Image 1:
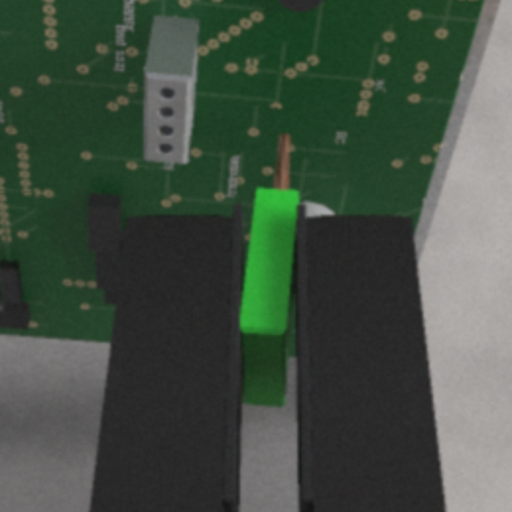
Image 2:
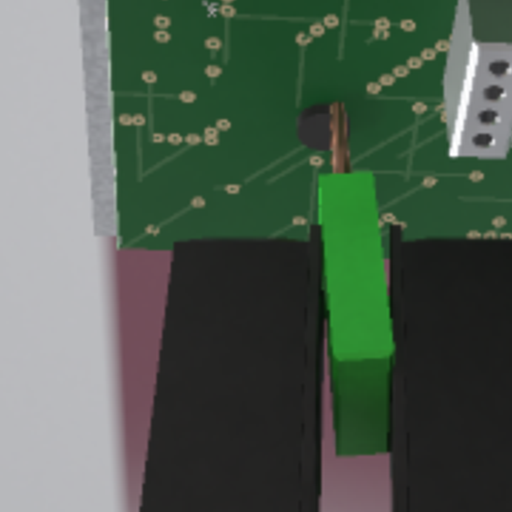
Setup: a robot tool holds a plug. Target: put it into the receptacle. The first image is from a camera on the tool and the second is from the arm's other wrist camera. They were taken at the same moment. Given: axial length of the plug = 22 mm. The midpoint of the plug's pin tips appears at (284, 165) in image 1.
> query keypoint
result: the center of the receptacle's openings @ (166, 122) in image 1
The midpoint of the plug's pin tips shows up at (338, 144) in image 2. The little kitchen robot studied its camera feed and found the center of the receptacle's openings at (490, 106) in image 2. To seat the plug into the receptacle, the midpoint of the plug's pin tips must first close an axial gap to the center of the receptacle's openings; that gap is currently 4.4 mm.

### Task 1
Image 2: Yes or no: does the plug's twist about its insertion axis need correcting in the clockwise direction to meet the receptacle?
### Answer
Yes
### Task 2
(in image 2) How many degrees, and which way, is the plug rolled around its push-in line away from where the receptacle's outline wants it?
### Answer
5° counterclockwise.
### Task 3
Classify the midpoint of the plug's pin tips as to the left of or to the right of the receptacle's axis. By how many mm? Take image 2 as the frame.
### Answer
11 mm left
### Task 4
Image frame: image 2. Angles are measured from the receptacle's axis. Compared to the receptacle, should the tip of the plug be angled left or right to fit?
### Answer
Right.
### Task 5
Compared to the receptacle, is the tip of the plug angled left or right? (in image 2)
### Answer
Left.
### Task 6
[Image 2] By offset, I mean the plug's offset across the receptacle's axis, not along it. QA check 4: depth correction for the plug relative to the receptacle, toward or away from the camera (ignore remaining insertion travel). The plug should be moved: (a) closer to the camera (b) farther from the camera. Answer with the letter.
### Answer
b
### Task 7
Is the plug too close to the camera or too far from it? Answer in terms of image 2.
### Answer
Too close
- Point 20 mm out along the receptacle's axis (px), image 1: (141, 294)
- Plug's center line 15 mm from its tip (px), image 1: (270, 297)
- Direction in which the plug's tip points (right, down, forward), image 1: [0.08, -0.69, 0.72]
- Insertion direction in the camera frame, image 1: [0.03, -0.70, 0.72]
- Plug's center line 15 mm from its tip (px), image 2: (354, 314)
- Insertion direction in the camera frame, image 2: [-0.03, -0.70, 0.71]
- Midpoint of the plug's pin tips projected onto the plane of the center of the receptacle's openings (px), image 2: (337, 100)
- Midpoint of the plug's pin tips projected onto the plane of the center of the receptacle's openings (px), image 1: (285, 131)
